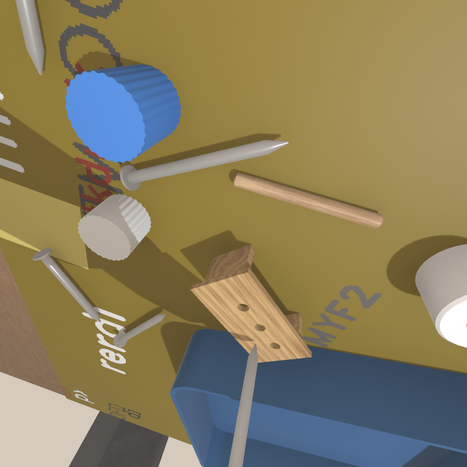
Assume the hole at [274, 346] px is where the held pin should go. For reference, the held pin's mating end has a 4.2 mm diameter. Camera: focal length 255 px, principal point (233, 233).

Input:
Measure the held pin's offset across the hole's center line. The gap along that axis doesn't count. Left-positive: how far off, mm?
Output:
8.2 mm
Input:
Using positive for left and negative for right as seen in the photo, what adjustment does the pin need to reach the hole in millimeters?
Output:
-8.2 mm
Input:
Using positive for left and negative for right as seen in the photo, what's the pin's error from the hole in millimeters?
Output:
+8.2 mm
